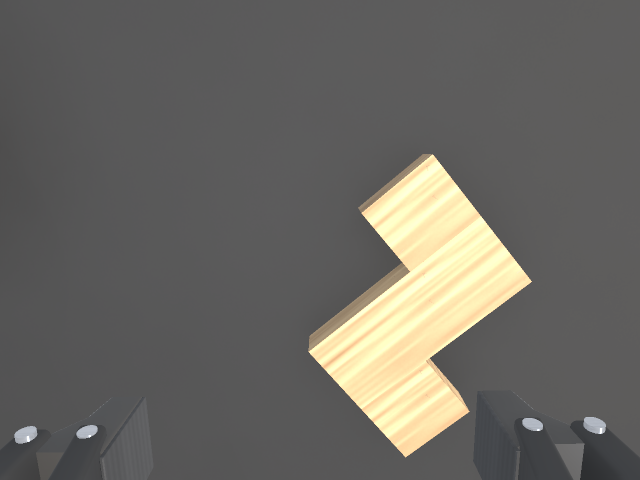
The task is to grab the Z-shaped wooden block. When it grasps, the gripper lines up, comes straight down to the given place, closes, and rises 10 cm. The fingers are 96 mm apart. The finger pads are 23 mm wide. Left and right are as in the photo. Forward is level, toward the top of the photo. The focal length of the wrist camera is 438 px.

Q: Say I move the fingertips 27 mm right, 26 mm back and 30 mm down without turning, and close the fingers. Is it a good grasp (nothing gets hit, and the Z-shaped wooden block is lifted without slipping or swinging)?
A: No

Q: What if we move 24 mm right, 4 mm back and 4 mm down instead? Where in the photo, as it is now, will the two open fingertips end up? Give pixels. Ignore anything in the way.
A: [234, 434] and [548, 428]

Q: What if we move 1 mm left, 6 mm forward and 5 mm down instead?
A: [152, 404] and [469, 399]

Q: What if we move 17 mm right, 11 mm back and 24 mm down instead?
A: [226, 415] and [496, 410]

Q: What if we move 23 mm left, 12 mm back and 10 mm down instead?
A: [94, 445] and [390, 440]

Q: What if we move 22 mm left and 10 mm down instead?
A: [94, 412] and [396, 406]
